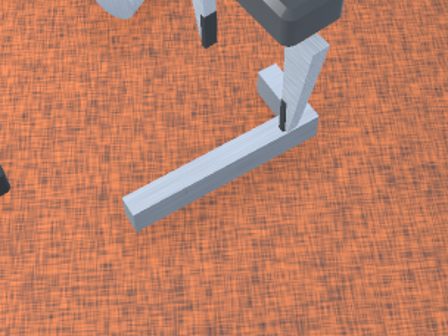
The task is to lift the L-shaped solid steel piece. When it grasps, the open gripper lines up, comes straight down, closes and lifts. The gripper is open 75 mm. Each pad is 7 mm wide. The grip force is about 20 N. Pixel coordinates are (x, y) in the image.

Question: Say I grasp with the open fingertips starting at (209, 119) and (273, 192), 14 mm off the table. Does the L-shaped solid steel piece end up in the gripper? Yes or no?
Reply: Yes
